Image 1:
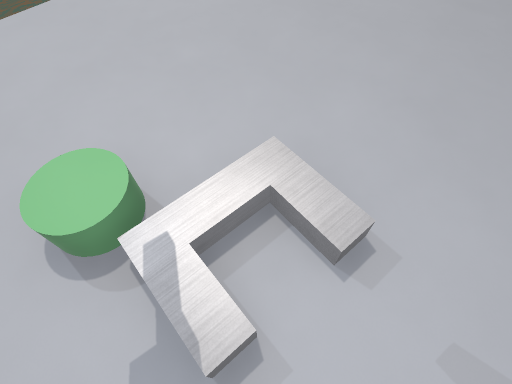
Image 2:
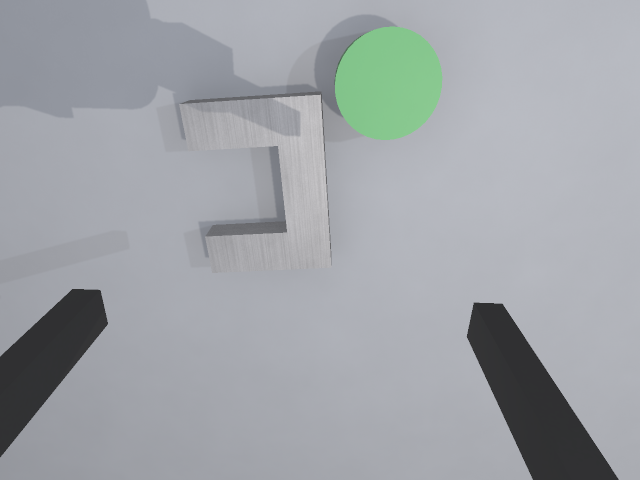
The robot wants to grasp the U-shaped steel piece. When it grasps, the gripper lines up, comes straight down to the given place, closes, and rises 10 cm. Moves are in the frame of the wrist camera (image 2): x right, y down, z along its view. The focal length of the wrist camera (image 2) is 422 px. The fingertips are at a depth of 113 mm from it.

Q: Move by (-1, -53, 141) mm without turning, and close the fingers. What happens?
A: It's held firmly, and lifts cleanly.

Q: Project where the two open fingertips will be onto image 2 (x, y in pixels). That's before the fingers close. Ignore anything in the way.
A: (223, 180) and (384, 185)
